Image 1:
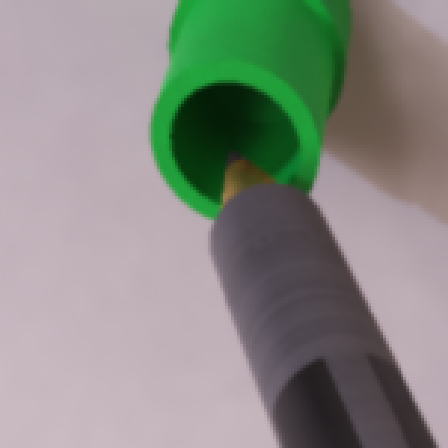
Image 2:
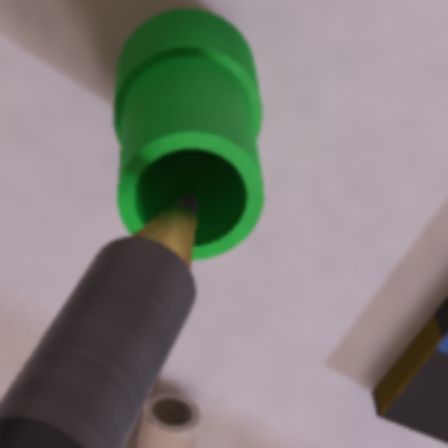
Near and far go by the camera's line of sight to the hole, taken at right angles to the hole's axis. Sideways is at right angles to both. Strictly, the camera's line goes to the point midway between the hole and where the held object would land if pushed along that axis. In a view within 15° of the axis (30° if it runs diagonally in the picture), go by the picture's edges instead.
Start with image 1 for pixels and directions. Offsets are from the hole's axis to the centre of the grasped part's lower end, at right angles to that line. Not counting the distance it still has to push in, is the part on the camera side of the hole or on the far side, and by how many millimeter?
On the far side, 1 mm.
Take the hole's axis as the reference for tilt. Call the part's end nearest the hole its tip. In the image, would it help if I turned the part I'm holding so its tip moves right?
Yes
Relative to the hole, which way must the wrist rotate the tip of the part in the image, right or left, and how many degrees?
Right, 16 degrees
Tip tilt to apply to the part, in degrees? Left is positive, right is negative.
-16°
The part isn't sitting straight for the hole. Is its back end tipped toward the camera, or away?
Toward
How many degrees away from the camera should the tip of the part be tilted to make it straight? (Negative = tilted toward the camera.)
-6°
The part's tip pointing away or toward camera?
away
